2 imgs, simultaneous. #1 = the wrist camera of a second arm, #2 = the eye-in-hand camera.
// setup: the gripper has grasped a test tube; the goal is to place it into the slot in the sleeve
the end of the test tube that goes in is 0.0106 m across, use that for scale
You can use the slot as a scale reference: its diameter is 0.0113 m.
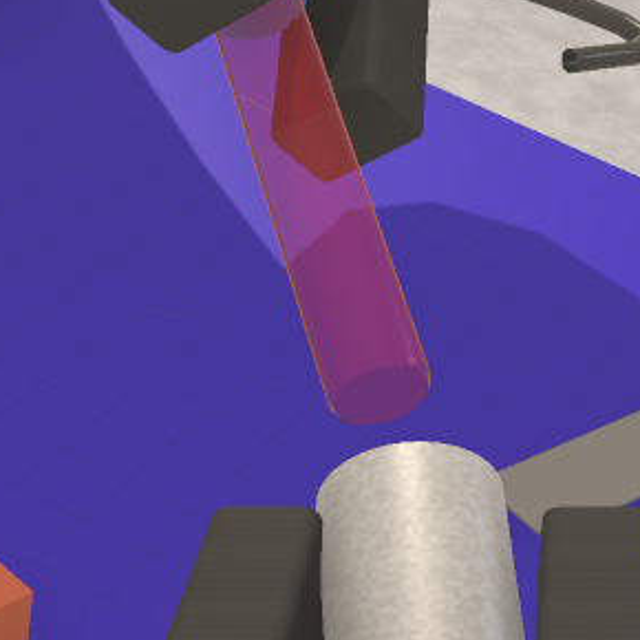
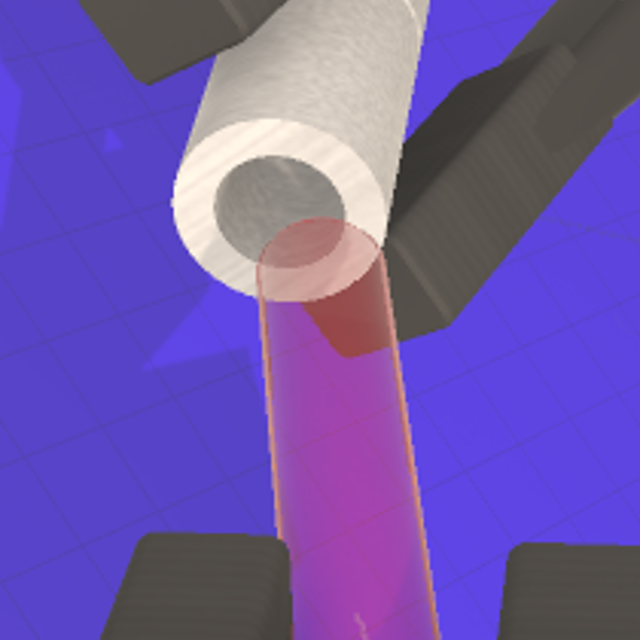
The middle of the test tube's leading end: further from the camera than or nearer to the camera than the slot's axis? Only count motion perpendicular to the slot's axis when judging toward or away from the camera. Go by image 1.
Nearer
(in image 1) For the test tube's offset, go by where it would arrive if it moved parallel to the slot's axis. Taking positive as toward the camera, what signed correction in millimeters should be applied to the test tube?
-4.6 mm
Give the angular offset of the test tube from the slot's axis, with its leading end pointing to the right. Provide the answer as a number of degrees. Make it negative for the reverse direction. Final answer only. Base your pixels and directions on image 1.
10
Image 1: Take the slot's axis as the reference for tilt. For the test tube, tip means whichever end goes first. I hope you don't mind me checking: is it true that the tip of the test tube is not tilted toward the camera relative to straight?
Yes
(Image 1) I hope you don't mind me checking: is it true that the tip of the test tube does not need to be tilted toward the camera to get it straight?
No
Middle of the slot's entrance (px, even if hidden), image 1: (410, 500)
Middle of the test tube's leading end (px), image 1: (381, 395)
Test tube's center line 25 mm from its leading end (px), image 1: (321, 210)
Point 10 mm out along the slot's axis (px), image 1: (402, 422)
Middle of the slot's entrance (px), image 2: (279, 213)
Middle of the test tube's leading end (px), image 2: (320, 264)
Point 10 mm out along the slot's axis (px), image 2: (263, 276)
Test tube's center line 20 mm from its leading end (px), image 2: (338, 423)
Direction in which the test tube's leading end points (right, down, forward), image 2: [-0.18, -0.66, 0.73]
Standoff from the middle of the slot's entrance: 9.9 mm
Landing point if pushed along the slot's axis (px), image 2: (334, 202)
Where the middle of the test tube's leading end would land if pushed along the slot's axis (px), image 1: (389, 474)
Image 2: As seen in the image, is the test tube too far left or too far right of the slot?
Too far right
